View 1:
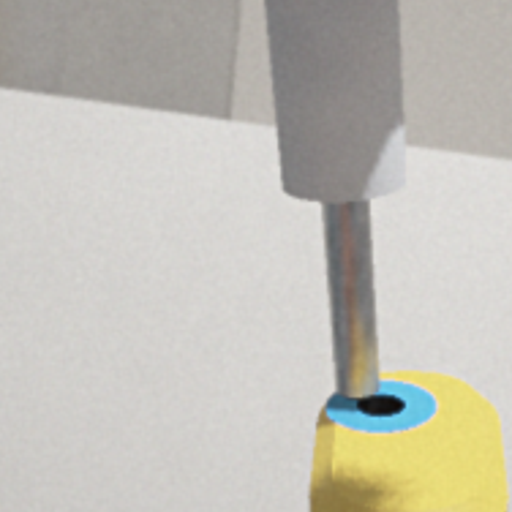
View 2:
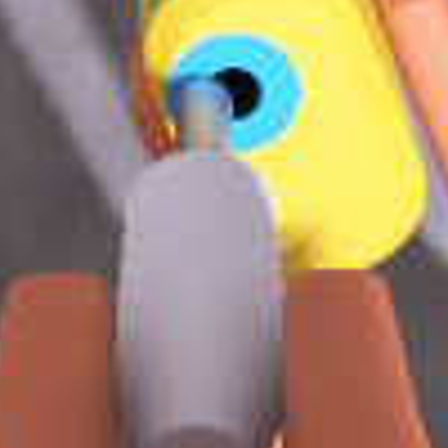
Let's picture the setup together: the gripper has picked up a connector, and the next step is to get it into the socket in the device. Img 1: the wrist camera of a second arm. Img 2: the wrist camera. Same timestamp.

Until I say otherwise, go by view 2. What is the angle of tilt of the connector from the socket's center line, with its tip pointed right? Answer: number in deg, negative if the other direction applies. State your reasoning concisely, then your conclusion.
Tip at (204,100)
30 mm back along its center line: (199,310)
If it were straight, that would be at (228,324)
The difference has a component of 26.8 px left
At about 16.36 px/mm, that's 26.8 / 16.36 = 1.6 mm
Its rear end leans asin(1.6 / 30) = 3° that way, so its tip points right
Answer: 3
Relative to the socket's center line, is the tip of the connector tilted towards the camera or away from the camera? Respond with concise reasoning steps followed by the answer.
If it were straight, the connector would be seen about 27° from end-on
It's seen about 25° from end-on
Its rear end leans 27 - 25 = 2° towards the camera, so its tip points away from the camera
Answer: Away
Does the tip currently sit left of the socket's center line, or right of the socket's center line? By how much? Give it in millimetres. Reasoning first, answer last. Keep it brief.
Tip at (204,100), socket at (233,94)
Gap along the axis ≈ 0.8 mm
Pushed straight in, it lands at (203,96)
Its miss has a component of 29.2 px left
Scale that way ≈ 13.71 px/mm
Offset = 29.2 / 13.71 = 2.1 mm
Answer: 2.1 mm left
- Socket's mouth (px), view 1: (381,405)
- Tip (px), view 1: (358,394)
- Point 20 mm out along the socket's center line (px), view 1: (377,174)
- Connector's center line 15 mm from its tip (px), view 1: (346,221)
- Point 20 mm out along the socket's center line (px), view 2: (251,233)
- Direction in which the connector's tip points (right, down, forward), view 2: [0.01, -0.52, 0.86]
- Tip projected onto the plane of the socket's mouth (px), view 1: (358,402)
